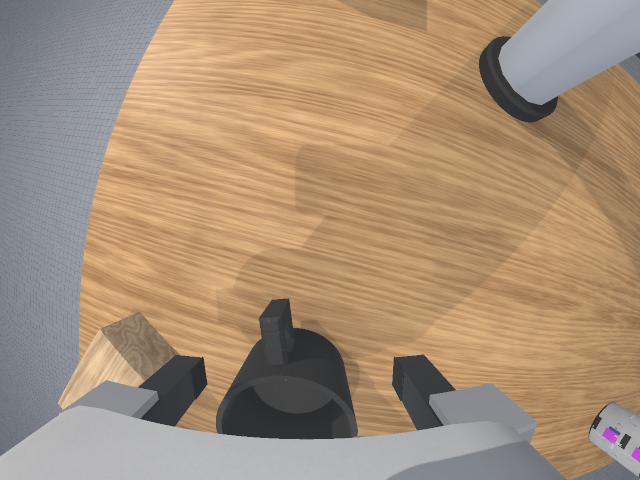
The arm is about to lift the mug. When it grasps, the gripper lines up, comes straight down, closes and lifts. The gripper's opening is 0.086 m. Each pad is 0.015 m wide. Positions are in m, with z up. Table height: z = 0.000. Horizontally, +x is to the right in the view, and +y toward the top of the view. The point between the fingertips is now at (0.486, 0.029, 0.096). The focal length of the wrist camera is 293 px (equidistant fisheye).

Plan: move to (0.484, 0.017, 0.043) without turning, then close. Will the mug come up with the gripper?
Yes.

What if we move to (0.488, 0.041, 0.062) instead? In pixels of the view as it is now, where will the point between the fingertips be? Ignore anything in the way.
(303, 327)

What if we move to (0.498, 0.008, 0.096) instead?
(323, 411)

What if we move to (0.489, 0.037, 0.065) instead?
(306, 336)

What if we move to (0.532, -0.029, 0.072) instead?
(378, 435)

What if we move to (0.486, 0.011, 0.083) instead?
(299, 393)

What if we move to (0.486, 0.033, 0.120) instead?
(292, 392)

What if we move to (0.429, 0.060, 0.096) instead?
(170, 302)

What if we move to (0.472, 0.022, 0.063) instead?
(274, 357)
